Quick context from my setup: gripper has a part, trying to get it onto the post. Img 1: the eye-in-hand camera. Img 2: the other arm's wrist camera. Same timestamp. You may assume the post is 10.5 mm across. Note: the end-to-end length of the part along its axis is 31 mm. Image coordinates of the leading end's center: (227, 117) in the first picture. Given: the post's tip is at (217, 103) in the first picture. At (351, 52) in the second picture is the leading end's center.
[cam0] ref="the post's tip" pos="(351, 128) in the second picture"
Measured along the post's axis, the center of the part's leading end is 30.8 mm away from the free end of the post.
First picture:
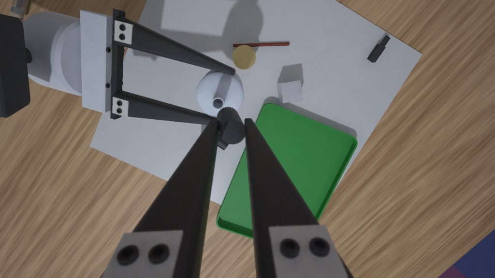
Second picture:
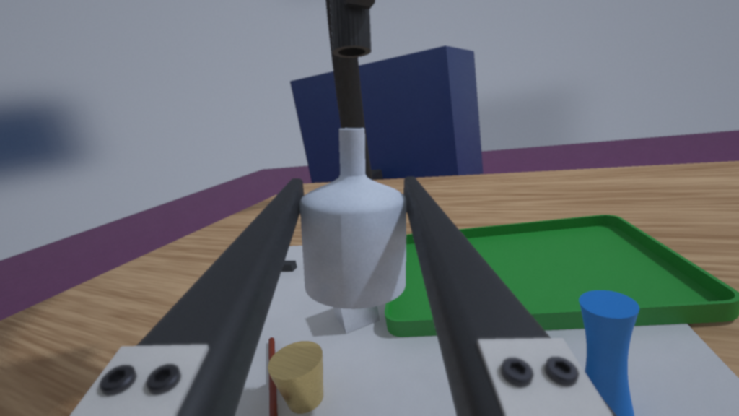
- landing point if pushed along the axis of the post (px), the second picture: (353, 127)
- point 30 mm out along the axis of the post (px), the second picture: (349, 50)
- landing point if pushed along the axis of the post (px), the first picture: (228, 106)

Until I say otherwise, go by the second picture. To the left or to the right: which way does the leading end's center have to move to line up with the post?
left

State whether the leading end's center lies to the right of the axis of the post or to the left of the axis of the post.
right
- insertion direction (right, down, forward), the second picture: [0.01, 0.97, 0.25]

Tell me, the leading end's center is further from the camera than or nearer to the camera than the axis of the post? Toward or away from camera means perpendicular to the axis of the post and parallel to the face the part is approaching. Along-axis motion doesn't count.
further

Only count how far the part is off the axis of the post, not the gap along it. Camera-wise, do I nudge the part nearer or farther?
nearer
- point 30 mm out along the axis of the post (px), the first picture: (215, 113)
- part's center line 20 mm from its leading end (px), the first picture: (231, 126)

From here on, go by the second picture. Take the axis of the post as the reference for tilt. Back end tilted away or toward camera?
away

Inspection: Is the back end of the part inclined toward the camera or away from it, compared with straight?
The back end is inclined 8° away from the camera.

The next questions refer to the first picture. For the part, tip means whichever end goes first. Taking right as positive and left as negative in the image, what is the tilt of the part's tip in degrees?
-8°
